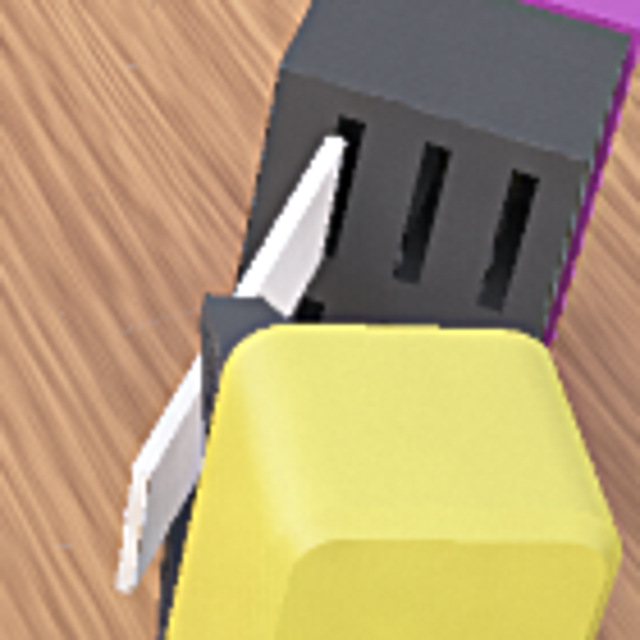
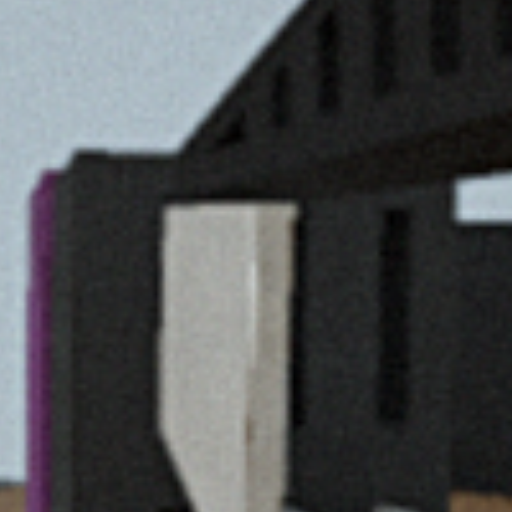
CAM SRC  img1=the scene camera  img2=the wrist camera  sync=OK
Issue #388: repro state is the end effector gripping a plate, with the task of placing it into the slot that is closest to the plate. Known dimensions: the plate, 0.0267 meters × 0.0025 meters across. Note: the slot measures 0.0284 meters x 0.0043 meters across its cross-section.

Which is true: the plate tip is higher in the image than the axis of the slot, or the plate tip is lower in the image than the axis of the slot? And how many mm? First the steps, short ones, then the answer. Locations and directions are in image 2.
Tip at (173, 317), slot at (179, 313)
Gap along the axis ≈ 2.6 mm
Pushed straight in, it lands at (169, 317)
Its miss has a component of 4.5 px down in the image
Scale that way ≈ 8.13 px/mm
Offset = 4.5 / 8.13 = 0.6 mm
So: 0.6 mm lower
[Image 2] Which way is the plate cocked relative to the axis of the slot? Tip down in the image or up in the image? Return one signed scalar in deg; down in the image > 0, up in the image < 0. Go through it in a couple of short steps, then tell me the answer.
Tip at (173, 317)
50 mm back along its center line: (222, 367)
If it were straight, that would be at (273, 317)
The difference has a component of 50.1 px down in the image
At about 12.07 px/mm, that's 50.1 / 12.07 = 4.2 mm
Its back end leans asin(4.2 / 50) = 5° that way, so its tip points up in the image
So: -5
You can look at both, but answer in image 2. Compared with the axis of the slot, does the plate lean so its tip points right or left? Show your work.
Tip at (173, 317)
50 mm back along its center line: (222, 367)
If it were straight, that would be at (273, 317)
The difference has a component of 49.4 px left
At about 11.78 px/mm, that's 49.4 / 11.78 = 4.2 mm
Its back end leans asin(4.2 / 50) = 5° that way, so its tip points right
So: Right
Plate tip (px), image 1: (325, 198)
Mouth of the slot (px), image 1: (337, 188)
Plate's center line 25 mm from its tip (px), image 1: (265, 301)
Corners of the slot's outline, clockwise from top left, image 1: (339, 114), (365, 123), (335, 259), (309, 251)
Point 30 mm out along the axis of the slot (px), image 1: (283, 305)
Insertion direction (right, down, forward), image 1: [0.31, -0.51, 0.80]
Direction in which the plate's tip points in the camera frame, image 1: [0.40, -0.55, 0.73]
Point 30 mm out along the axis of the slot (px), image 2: (229, 312)
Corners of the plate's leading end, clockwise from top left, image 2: (165, 207), (187, 207), (180, 426), (160, 426)
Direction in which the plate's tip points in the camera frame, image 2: [-0.14, -0.15, 0.98]
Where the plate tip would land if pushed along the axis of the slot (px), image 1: (329, 189)
